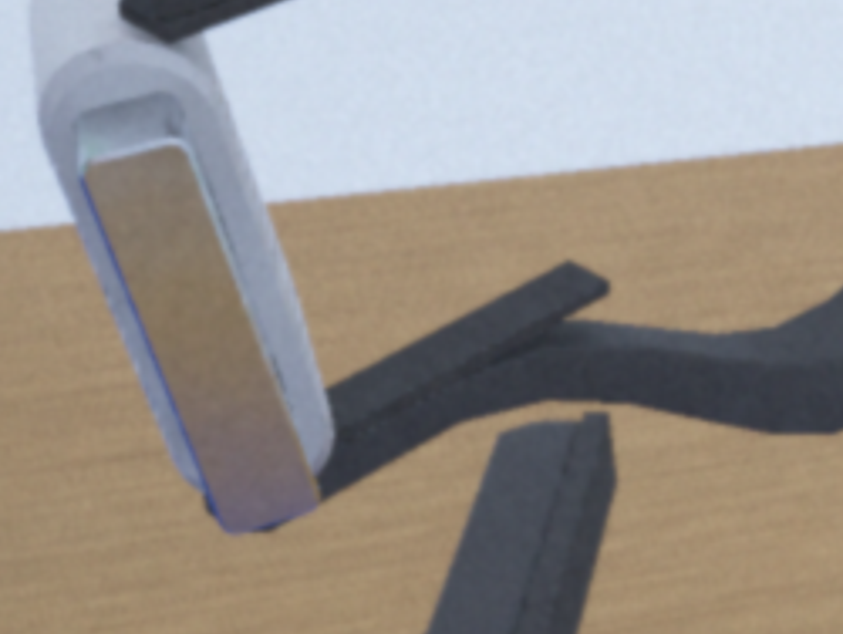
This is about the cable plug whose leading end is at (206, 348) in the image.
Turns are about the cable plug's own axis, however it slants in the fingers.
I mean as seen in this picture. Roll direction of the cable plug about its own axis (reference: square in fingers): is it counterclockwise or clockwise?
counterclockwise

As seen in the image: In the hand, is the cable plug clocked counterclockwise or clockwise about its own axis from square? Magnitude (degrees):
counterclockwise, 10 deg

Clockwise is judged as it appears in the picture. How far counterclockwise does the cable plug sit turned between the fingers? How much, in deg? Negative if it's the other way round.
10
